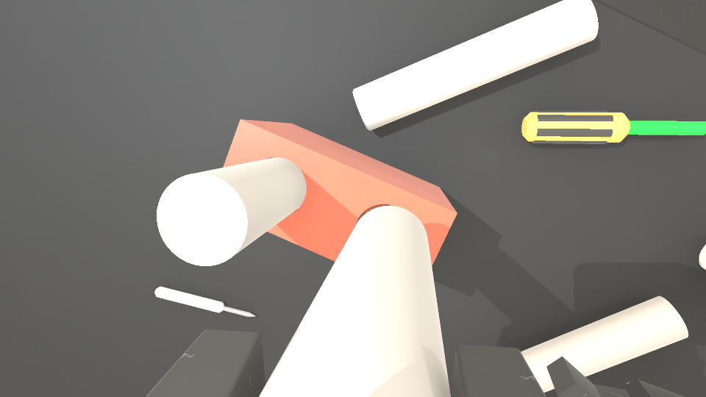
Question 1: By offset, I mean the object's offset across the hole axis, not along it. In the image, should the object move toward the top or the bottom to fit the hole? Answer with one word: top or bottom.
bottom
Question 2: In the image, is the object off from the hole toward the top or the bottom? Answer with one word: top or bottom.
top
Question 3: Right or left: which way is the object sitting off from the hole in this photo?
right
